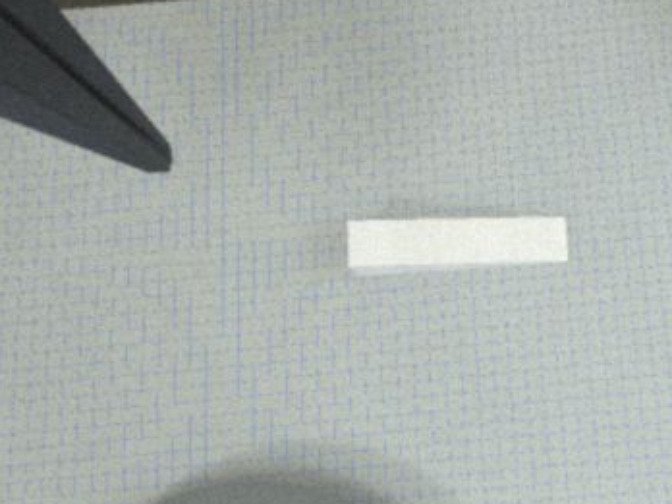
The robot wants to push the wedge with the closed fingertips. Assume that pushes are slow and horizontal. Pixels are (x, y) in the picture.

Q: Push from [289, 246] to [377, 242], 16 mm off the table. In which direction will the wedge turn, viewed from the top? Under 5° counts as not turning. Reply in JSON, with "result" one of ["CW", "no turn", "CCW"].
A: {"result": "no turn"}

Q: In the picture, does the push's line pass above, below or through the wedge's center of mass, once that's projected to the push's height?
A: Through it

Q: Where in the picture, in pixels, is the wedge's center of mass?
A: [435, 245]

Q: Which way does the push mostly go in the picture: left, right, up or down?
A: right
